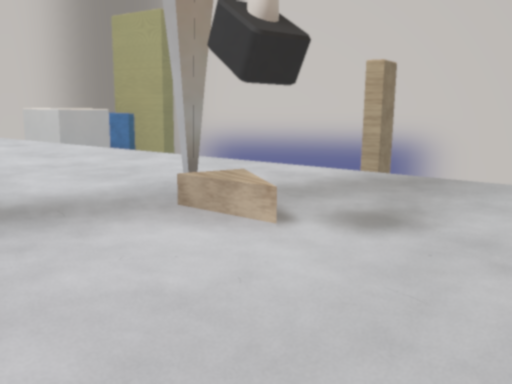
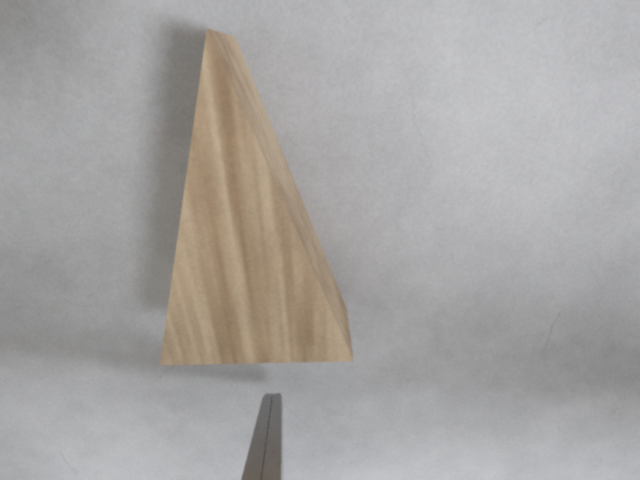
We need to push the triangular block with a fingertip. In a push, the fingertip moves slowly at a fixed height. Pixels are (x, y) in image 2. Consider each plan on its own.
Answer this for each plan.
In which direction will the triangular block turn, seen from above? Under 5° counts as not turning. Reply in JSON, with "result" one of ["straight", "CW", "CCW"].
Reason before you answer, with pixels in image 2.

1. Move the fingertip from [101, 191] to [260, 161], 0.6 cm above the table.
Center of mass: [253, 262]
Looking along the push, its line passes 2.2 cm left of the center of mass.
Pushing on the left turns it clockwise.
Answer: {"result": "CW"}

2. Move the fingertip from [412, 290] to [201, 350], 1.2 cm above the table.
Center of mass: [253, 262]
Looking along the push, its line passes 1.8 cm left of the center of mass.
Pushing on the left turns it clockwise.
Answer: {"result": "CW"}
